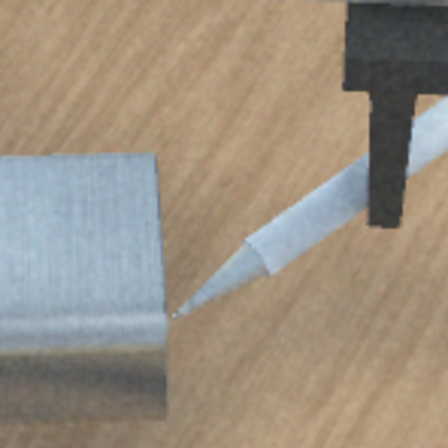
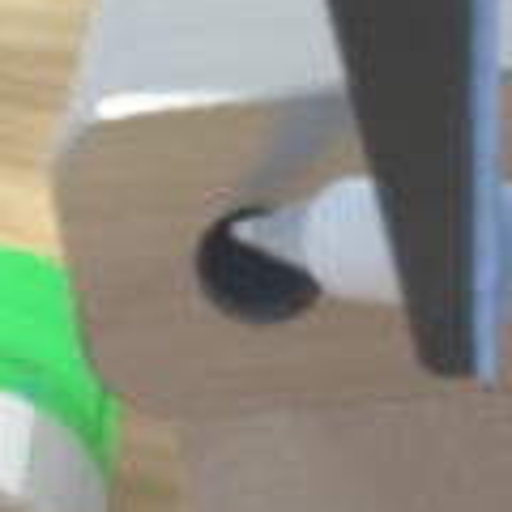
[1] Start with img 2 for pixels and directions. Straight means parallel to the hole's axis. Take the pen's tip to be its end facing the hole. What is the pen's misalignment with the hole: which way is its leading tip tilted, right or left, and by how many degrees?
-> Left, 26 degrees
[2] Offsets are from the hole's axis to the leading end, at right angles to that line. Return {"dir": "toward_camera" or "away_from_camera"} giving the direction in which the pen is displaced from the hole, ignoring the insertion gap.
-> {"dir": "toward_camera"}
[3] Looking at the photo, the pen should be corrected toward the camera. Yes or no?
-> No
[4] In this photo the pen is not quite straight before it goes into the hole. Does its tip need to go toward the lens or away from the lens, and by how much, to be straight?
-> Toward the lens, 24°
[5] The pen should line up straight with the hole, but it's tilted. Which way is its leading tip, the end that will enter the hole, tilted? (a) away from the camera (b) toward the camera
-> a
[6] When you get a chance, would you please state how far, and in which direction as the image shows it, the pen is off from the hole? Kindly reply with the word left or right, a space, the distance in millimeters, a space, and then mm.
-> left 2 mm
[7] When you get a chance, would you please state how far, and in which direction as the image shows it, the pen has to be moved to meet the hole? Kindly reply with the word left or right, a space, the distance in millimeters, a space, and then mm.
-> right 2 mm
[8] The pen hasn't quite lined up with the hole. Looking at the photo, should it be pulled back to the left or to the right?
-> It should be pulled back to the right.
